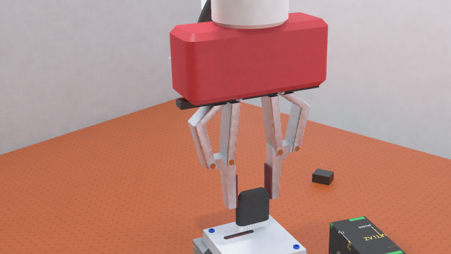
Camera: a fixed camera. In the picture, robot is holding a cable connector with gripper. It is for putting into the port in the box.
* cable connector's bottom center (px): (252, 227)
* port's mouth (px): (238, 234)
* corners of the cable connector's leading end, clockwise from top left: (237, 229), (264, 222), (267, 225), (239, 232)
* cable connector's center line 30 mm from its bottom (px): (252, 195)
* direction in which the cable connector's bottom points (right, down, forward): [0.00, 0.92, 0.39]
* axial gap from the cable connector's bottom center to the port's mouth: 3 mm
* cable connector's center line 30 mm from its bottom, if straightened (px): (251, 194)
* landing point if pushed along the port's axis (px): (252, 231)
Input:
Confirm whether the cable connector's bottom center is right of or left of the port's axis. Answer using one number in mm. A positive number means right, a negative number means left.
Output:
11
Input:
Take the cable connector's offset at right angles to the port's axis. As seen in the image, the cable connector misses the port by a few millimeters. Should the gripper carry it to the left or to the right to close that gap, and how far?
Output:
To the left, 11 mm
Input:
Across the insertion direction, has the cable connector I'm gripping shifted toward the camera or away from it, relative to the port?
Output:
It has shifted away from the camera.
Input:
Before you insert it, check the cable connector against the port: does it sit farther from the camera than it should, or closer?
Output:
Farther
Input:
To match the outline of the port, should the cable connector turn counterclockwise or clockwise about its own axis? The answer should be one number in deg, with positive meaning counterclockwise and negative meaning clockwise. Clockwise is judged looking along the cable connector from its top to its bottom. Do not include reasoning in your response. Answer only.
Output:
0
